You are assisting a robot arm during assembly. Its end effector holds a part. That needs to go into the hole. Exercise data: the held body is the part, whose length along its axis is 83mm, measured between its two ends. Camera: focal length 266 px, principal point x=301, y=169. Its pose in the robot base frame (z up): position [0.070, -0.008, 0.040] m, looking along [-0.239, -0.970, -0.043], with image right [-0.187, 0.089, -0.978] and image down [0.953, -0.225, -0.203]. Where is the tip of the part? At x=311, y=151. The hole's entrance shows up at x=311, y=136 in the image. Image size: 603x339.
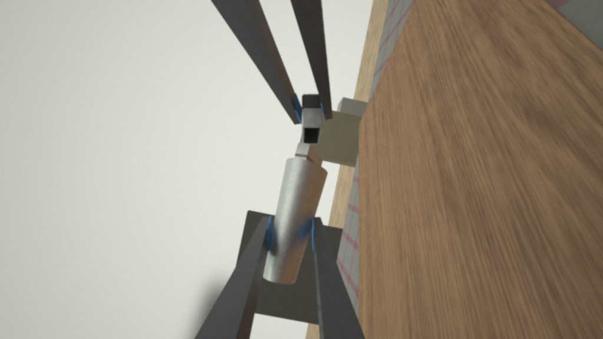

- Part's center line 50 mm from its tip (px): x=293, y=224
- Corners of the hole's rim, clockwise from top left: x=304, y=127, x=320, y=127, x=317, y=143, x=303, y=143
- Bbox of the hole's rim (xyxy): [303, 127, 320, 143]
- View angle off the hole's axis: 70°
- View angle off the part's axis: 74°
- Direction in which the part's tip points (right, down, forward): [0.24, -0.95, 0.21]
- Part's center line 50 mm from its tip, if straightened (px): x=312, y=227
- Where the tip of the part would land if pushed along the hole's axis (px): x=311, y=133

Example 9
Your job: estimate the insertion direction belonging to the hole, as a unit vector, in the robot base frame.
[-0.98, 0.00, 0.19]

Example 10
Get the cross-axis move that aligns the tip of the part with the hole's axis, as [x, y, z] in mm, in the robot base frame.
[-0.1, -5.7, -0.7]

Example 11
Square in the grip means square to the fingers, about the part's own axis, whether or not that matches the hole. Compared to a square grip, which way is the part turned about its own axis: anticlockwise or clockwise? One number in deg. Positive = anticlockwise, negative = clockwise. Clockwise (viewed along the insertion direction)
20

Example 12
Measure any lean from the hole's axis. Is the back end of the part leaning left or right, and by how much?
Left, 14°

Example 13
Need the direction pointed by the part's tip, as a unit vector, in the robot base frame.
[-1.00, 0.03, -0.05]

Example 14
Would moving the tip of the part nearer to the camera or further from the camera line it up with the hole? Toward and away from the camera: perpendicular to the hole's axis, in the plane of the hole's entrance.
Further

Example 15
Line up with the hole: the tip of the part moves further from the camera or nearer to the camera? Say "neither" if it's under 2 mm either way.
Further

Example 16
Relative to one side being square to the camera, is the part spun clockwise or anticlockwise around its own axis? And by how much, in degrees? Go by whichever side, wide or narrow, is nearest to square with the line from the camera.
Anticlockwise, 23°

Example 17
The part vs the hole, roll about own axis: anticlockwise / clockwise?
Anticlockwise

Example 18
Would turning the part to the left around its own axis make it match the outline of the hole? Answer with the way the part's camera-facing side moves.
No
